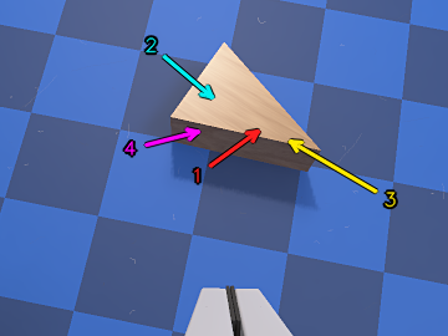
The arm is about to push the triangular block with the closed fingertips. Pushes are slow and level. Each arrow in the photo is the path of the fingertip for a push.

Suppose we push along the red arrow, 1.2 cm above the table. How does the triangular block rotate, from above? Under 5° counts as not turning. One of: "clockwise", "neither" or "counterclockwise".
counterclockwise
